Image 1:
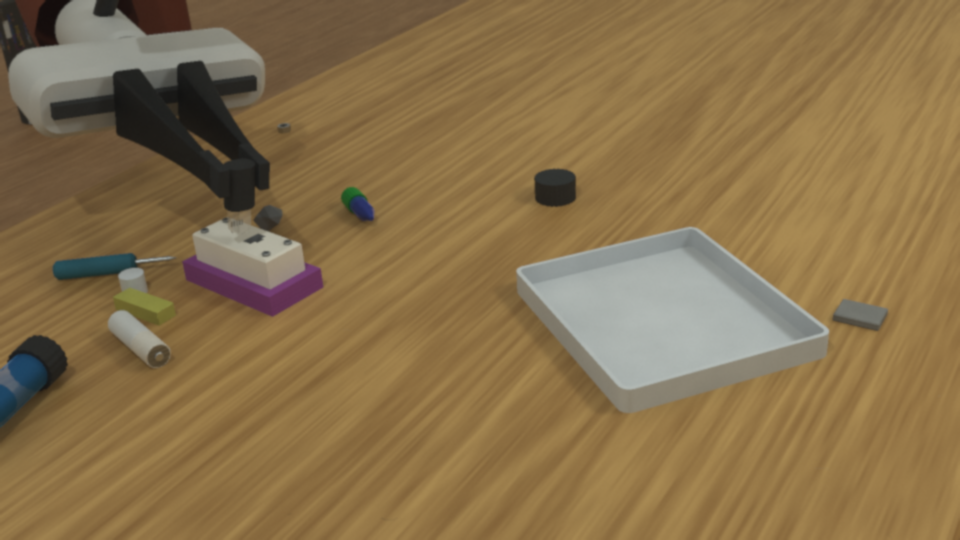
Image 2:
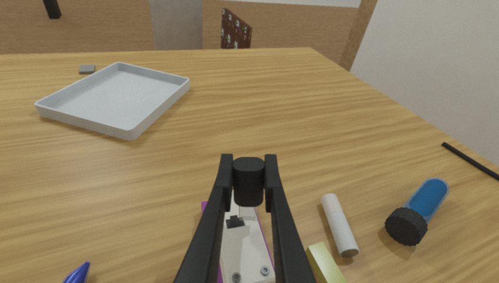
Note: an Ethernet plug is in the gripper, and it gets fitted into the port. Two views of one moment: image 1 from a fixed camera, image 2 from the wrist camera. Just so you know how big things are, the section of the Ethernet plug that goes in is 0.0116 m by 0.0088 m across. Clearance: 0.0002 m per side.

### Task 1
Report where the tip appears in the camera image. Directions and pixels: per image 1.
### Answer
(239, 229)
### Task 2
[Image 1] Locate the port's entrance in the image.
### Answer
(254, 238)
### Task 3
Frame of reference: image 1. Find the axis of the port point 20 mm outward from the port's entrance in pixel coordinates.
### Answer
(249, 208)
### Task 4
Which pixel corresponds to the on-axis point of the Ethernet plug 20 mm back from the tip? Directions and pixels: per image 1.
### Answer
(239, 198)
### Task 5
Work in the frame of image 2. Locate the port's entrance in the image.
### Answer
(235, 222)
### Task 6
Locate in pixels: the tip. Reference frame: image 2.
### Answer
(248, 216)
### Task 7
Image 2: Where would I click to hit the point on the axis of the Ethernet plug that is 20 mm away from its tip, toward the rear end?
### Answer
(248, 193)
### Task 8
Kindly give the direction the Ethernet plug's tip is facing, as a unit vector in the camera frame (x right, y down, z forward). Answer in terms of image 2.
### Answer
[0.00, 0.85, 0.53]
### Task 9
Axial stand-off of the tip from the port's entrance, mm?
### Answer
9 mm
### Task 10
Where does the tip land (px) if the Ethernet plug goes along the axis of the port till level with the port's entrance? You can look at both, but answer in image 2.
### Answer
(247, 224)
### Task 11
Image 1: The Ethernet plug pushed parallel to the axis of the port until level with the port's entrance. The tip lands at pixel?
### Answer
(241, 242)
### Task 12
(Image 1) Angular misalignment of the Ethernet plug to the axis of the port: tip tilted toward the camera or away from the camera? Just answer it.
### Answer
away
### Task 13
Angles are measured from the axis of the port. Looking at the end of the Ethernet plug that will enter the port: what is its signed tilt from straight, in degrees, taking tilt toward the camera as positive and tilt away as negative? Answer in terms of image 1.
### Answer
-5°
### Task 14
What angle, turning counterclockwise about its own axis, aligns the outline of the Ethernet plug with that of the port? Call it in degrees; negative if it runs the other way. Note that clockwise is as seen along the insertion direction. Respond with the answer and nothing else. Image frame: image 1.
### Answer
16
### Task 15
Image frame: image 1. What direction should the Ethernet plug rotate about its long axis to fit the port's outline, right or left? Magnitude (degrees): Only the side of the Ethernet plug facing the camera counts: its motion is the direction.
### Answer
right, 16°
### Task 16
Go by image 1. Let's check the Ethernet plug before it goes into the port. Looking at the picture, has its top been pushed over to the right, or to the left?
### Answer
Right
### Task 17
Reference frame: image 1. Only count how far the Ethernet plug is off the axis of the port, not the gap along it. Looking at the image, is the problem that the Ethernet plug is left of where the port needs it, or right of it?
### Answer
It's left of it.
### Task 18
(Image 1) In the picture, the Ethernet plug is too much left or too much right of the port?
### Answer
Too much left
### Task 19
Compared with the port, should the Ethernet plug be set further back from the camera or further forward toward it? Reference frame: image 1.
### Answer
Further back
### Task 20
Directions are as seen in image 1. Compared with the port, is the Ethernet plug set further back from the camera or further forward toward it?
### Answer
Further forward
